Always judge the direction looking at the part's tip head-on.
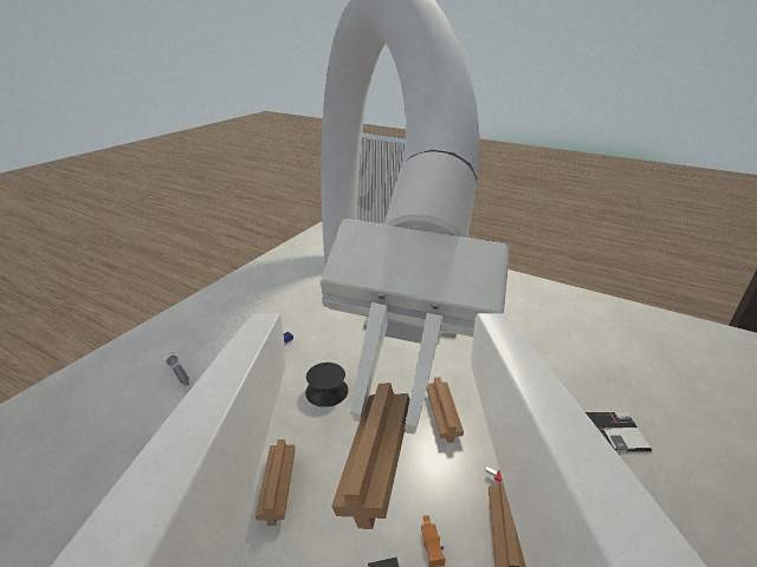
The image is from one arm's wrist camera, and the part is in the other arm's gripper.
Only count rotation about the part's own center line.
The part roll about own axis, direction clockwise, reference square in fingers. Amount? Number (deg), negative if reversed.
-19
